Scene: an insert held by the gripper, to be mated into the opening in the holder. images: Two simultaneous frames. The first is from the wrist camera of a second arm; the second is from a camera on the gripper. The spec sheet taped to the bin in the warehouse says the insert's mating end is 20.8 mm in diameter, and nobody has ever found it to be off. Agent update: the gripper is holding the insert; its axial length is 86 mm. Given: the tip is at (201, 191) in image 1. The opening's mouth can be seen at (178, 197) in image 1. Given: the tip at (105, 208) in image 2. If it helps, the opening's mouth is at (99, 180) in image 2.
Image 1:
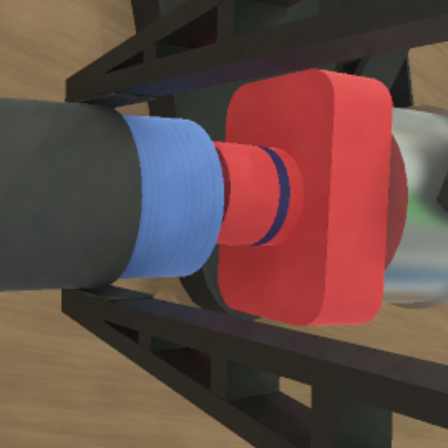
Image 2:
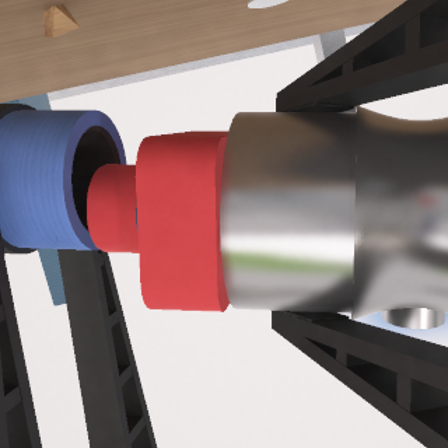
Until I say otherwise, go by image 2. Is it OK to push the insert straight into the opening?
Not yet. Swing the insert's rear end 2.4° to the near side, pivoting on its tip. Move the insert 6.4 mm toward the top of the picture. Then guide it straight in.
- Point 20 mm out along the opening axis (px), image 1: (255, 199)
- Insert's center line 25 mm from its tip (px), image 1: (298, 198)
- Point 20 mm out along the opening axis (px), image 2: (181, 181)
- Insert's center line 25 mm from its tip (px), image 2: (209, 210)
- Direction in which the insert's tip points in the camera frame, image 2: [-1.00, -0.02, 0.09]
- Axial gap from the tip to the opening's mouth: 1.6 mm
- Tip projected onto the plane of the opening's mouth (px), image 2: (98, 208)
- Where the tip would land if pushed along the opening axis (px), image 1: (194, 191)
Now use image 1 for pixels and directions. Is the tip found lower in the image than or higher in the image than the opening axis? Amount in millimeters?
1.3 mm higher
